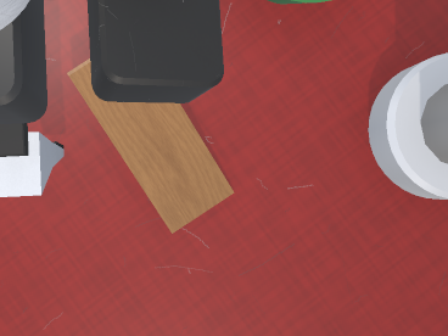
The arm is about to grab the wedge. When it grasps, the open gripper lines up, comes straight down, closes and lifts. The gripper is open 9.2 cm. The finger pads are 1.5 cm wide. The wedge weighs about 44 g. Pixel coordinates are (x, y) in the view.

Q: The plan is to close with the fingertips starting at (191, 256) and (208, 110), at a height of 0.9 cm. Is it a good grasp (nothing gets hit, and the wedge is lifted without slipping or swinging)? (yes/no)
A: no
